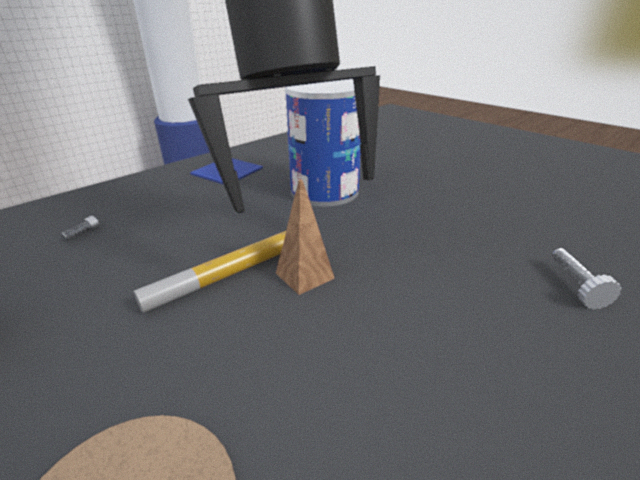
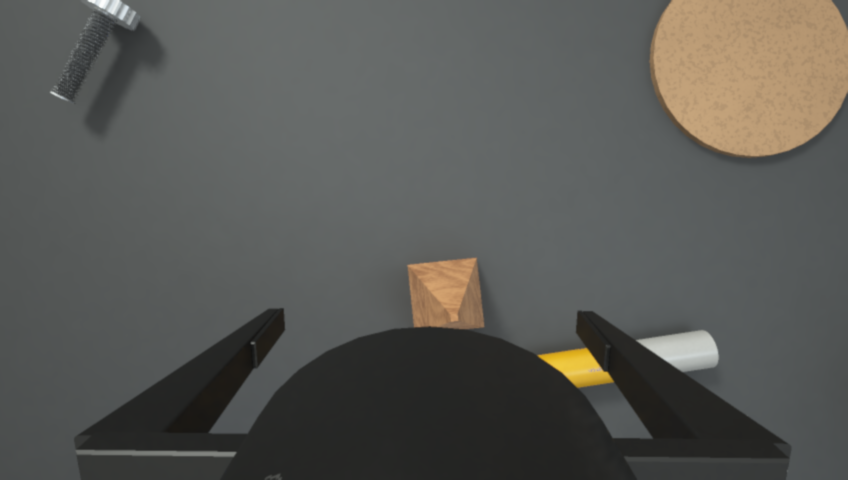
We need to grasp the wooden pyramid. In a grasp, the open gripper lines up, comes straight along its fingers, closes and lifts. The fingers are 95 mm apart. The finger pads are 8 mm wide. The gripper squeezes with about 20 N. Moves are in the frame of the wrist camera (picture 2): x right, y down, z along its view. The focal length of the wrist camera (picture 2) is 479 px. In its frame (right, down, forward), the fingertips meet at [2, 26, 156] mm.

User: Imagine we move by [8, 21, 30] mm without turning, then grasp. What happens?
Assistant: The fingers miss it, and close on air.

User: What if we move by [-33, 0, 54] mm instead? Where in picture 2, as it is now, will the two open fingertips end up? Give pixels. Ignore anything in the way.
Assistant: [245, 298] and [461, 300]

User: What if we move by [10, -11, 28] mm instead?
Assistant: [330, 279] and [577, 281]

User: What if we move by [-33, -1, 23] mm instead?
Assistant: [214, 306] and [467, 308]

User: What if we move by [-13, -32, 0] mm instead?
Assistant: [246, 221] and [537, 223]

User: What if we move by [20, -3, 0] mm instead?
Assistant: [346, 311] and [638, 313]

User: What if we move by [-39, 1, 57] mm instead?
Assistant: [234, 300] and [447, 302]
